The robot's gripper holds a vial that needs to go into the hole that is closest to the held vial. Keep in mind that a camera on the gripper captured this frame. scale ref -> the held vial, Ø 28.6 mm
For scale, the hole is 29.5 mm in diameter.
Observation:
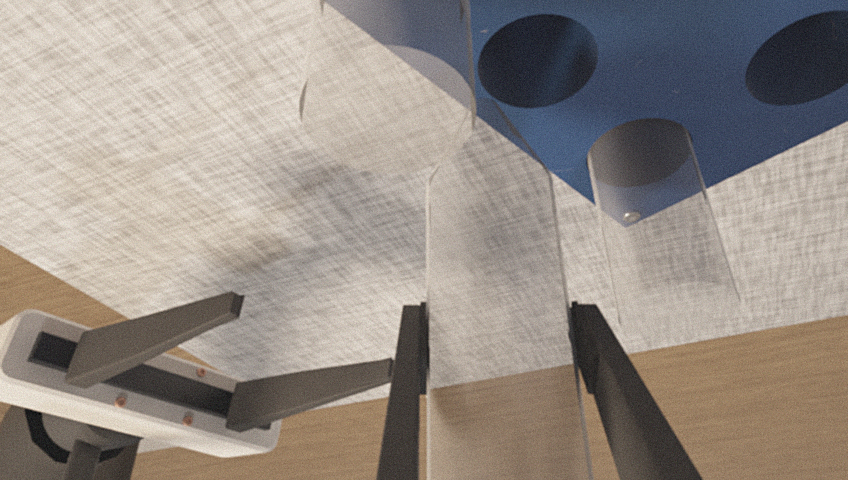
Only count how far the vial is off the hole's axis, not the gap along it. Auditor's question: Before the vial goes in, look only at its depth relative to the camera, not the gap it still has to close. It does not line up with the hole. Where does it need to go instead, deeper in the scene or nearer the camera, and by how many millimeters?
Nearer the camera, 4.1 mm
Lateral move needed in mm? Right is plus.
14.2 mm
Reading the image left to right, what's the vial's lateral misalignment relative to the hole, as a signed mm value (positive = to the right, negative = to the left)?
-14.2 mm
